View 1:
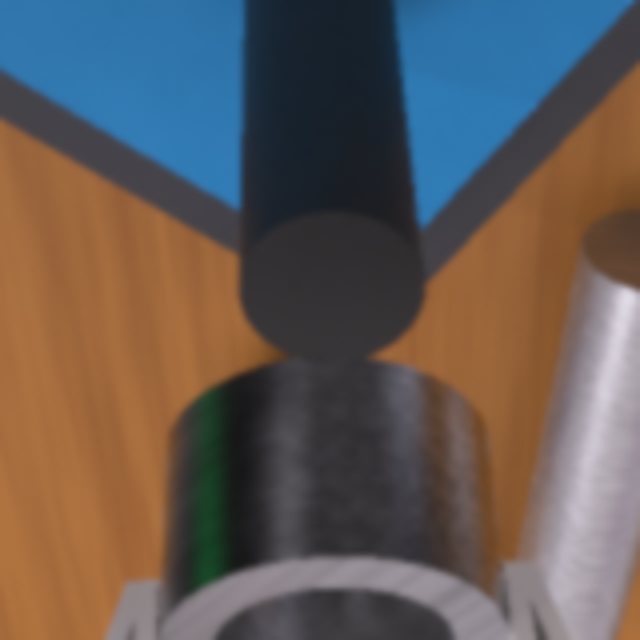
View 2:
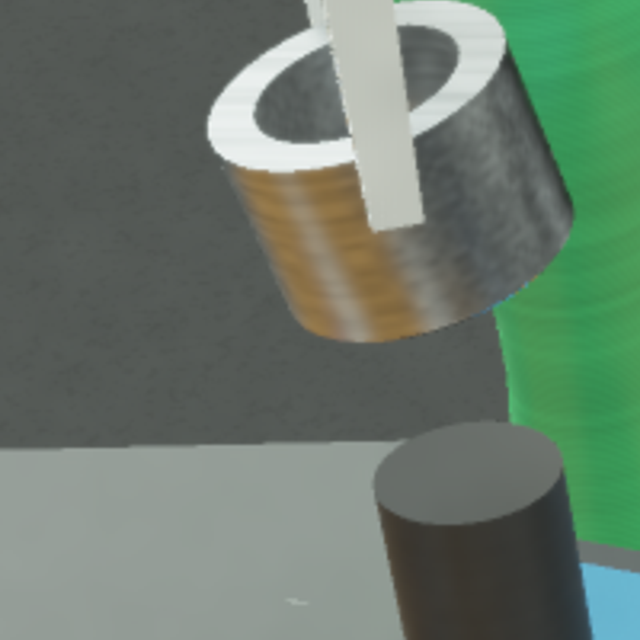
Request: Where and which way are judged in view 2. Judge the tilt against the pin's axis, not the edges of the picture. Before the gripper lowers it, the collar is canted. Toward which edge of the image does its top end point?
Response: Left
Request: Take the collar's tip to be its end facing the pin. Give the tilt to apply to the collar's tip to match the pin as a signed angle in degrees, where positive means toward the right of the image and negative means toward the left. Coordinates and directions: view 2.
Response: -11°
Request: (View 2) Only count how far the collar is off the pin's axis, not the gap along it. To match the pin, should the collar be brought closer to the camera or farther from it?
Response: Closer
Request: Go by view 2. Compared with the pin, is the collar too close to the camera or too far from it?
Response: Too far
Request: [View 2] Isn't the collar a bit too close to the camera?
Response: No
